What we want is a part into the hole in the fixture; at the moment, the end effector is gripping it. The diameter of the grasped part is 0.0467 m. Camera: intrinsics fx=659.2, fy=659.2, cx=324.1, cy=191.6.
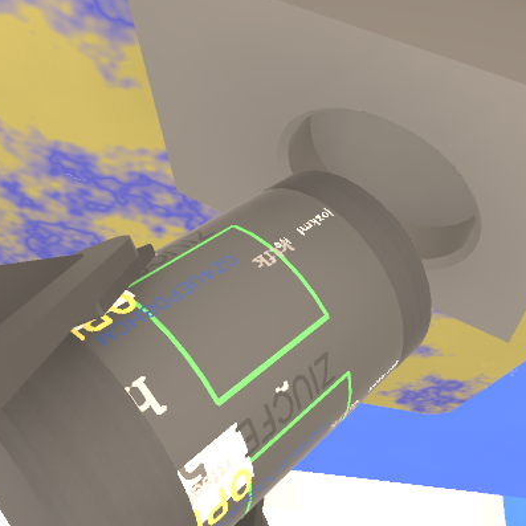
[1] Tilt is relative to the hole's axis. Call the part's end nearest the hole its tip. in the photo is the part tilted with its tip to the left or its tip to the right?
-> right

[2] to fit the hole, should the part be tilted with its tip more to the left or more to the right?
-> left
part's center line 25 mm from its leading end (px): [267, 323]
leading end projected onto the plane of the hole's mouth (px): [381, 206]
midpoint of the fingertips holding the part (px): [162, 387]

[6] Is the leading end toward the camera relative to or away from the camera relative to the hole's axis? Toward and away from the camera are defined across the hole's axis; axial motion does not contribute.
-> away

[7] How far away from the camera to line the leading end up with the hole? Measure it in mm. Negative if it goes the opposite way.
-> -2
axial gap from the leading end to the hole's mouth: 18 mm
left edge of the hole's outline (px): [285, 143]

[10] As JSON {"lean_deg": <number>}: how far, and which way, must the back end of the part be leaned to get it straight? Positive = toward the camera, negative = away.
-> {"lean_deg": -10}
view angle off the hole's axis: 54°
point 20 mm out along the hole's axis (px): [334, 259]
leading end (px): [347, 263]
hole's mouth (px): [373, 196]
